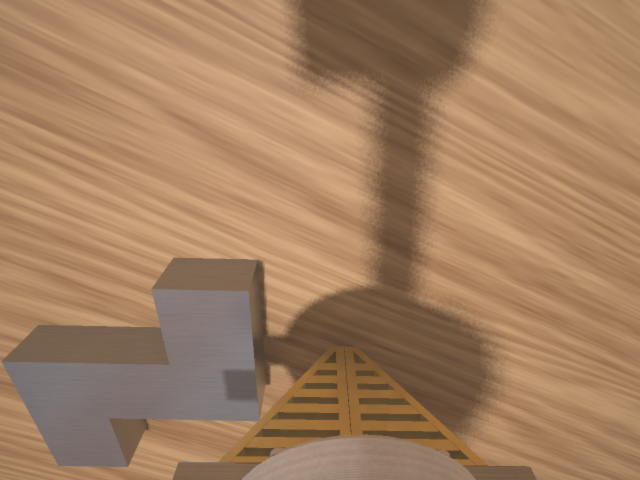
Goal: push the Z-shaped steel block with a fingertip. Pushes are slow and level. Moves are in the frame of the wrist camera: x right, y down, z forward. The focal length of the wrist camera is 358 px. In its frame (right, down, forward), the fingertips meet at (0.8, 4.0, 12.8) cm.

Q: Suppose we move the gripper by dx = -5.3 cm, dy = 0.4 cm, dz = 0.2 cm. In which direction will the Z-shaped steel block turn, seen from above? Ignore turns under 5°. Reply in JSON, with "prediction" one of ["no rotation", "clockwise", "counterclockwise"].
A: {"prediction": "no rotation"}

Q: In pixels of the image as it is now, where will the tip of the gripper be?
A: (195, 360)

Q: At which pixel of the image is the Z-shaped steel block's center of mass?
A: (148, 372)

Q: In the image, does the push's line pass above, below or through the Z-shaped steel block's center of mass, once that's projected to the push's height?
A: Through it

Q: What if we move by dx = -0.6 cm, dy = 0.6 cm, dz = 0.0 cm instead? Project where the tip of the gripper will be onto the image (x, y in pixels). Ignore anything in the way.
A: (326, 369)
